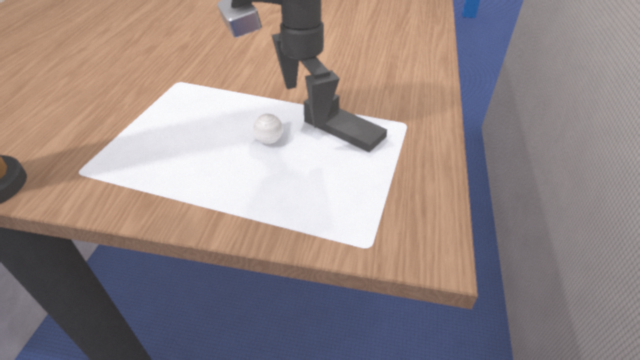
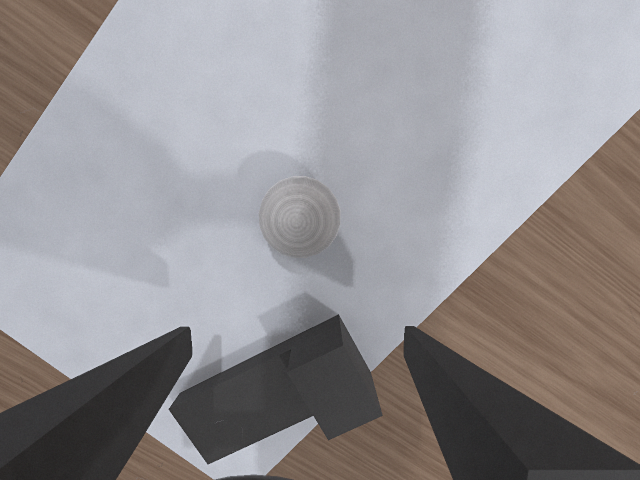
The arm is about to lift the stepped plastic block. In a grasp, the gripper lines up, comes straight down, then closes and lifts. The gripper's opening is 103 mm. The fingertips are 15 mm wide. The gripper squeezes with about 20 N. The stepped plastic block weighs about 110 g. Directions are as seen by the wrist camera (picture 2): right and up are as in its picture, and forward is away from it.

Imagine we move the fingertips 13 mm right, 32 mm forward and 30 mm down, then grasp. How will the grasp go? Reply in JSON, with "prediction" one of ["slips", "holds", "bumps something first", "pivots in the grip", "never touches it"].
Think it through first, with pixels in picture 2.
Open fingertips: (237, 370) and (409, 370)
Their height above the table: 18 mm
Way in: clear.
The fingers overlap it by 19 mm from their tips.
Width at the pads: 47 mm
Once gripped, the pads press on it head-on.
Weight: about 110 g
Center of mass: (289, 387), 32 mm horizontally from the middle of where it's gripped
The pads can hold that.
Answer: {"prediction": "holds"}
